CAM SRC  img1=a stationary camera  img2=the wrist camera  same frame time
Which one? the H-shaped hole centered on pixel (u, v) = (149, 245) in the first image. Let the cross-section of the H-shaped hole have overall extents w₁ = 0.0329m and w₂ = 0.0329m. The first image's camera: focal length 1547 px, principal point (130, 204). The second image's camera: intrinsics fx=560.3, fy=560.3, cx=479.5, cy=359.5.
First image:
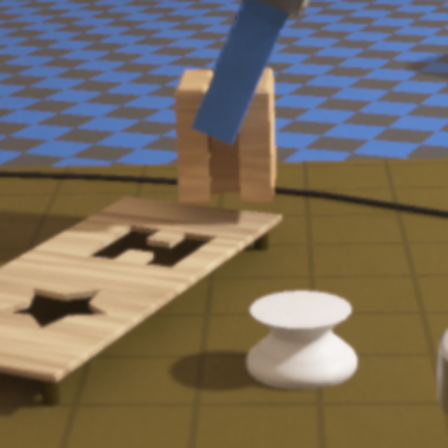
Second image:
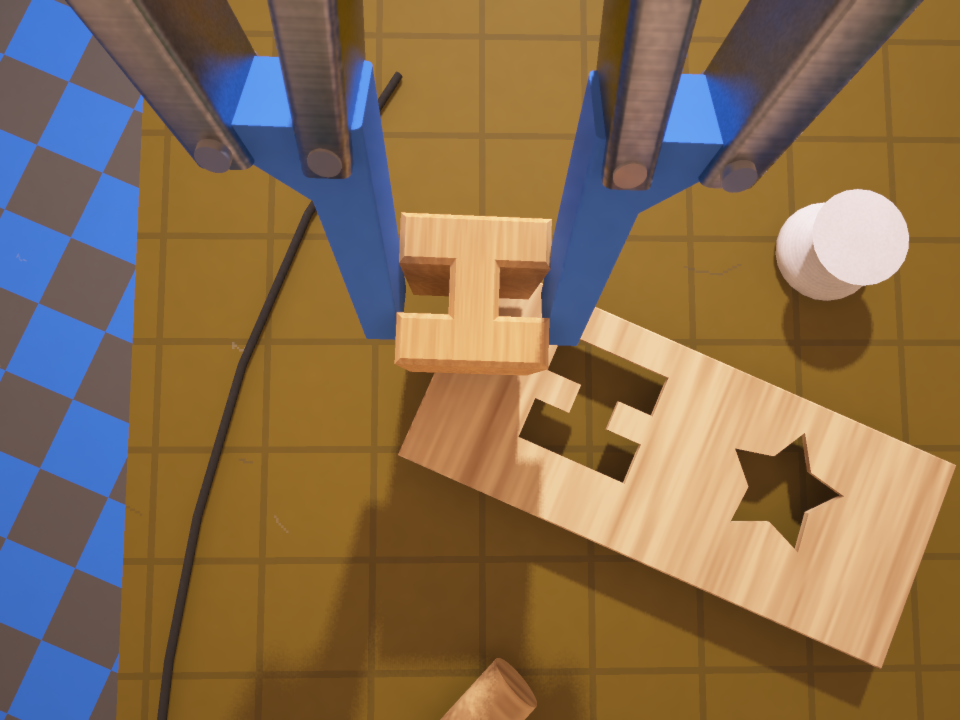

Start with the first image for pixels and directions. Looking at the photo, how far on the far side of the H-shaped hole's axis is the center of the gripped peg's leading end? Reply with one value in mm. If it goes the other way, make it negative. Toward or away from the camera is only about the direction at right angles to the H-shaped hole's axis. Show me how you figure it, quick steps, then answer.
The first image: leading end at (228, 190), H-shaped hole at (149, 245)
The second image: leading end at (470, 316), H-shaped hole at (594, 407)
Let g be the gap along the axis, d the offset away from the first image's camera, and s the offset to the right in the first image
s ≈ 27.0 mm
In the first image it looks 18.0 mm out along the axis: 0.95 g + 0.32 d - 0.01 s = 18.0
In the second image it looks -34.1 mm out along the axis: 0.22 g - 0.97 d - 0.12 s = -34.1
Solving: g = 7.9 mm, d = 33.6 mm
=> 33.6
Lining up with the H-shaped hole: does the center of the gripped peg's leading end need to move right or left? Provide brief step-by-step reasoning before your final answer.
Leading end at (228, 190), H-shaped hole at (149, 245)
Gap along the axis ≈ 7.9 mm
Pushed straight in, it lands at (229, 211)
Its miss has a component of 80.4 px right
Scale that way ≈ 2.97 px/mm
Offset = 80.4 / 2.97 = 27.1 mm
=> left
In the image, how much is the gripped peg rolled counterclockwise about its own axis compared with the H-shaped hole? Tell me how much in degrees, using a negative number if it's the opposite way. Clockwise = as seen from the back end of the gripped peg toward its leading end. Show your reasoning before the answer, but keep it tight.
Across its leading end, its midline runs from (186, 190) to (270, 189)
Matched to the H-shaped hole, that would run from (191, 185) to (266, 194)
So it's rolled about 22° counterclockwise
=> 22
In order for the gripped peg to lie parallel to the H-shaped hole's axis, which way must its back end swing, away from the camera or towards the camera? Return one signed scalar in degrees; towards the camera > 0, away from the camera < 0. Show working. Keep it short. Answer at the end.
If it were straight, the gripped peg would be seen about 73° from end-on
It's seen about 72° from end-on
Its back end leans 73 - 72 = 1° towards the camera, so its leading end points away from the camera
=> -1
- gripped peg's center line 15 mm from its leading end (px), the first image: (227, 148)
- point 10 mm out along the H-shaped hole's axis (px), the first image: (148, 216)
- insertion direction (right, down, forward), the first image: [0.05, 0.95, 0.30]
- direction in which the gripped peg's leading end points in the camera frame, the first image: [0.05, 0.95, 0.31]
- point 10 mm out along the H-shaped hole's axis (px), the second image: (602, 407)
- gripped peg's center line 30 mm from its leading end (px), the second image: (473, 297)
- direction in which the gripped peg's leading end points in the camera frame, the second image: [-0.04, 0.06, 1.00]
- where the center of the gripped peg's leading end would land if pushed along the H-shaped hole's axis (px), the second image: (470, 320)
